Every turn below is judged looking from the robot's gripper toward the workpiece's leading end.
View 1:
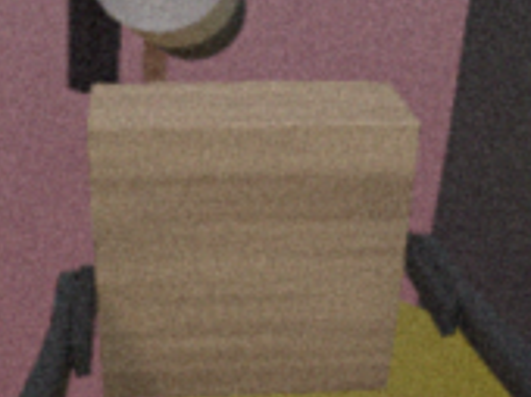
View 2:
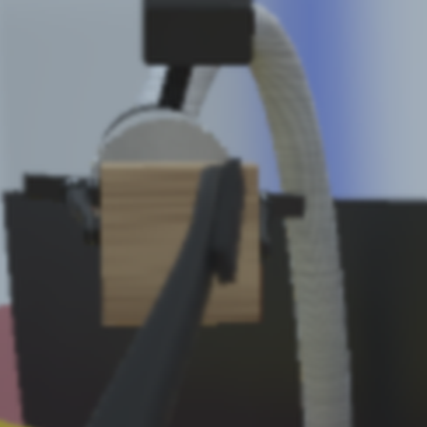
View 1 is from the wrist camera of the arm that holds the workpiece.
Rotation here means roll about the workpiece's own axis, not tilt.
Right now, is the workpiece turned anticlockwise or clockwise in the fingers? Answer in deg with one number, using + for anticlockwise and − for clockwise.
-5
